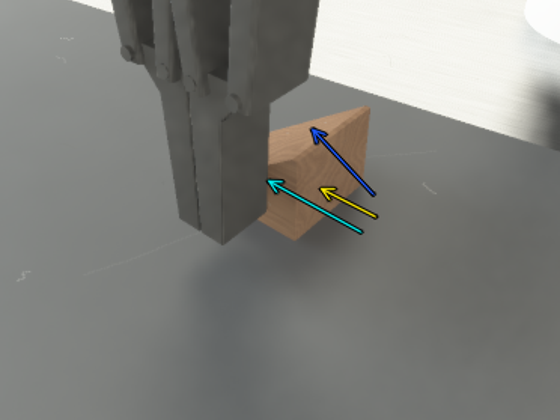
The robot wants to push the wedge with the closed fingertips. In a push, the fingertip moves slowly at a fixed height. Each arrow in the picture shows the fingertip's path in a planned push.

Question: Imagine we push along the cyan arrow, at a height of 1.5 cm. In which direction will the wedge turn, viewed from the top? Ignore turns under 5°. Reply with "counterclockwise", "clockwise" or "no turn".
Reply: clockwise
